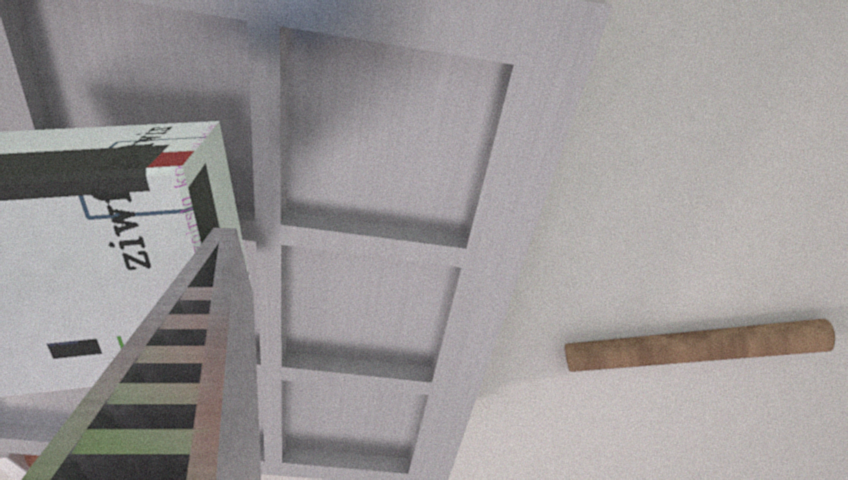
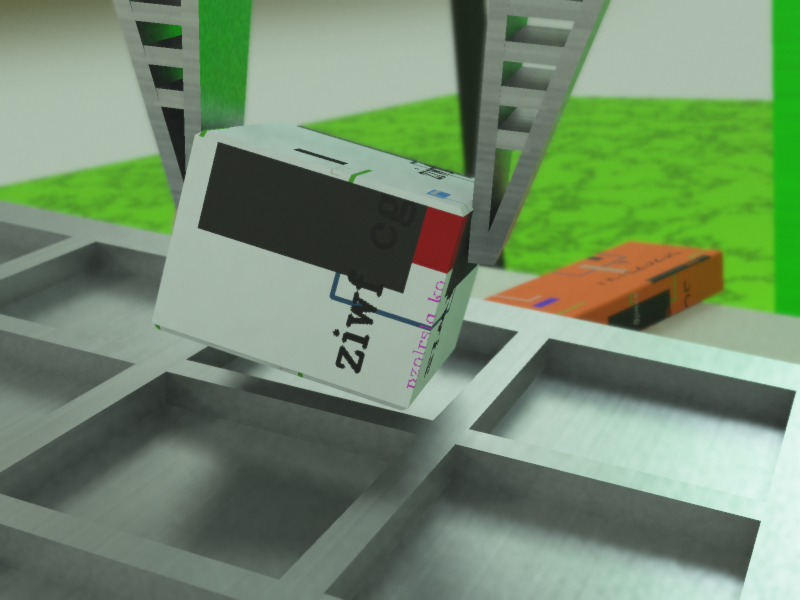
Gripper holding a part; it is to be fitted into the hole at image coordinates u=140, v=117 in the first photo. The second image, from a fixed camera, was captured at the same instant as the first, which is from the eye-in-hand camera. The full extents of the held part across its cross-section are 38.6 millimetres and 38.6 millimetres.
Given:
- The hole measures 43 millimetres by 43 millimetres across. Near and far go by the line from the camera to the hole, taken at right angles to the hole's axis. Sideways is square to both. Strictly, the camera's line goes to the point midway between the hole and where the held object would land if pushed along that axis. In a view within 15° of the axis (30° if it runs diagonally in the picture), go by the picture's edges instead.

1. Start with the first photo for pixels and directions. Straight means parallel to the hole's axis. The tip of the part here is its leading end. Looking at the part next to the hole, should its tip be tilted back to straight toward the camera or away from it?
Its tip should be tilted back toward the camera.
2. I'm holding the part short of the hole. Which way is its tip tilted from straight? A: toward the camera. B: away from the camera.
B
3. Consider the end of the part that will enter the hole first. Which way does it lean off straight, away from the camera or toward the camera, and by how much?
Away from the camera, 13°
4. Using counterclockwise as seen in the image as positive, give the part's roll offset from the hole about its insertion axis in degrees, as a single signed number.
9
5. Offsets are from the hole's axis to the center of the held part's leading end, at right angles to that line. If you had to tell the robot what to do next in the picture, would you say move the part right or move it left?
I'd say move it left.
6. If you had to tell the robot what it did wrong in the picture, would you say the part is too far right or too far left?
I'd say it's too far right.
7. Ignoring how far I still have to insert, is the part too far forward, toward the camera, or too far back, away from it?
It's too far back.
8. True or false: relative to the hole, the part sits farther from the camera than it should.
True
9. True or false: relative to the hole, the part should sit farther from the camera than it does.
False
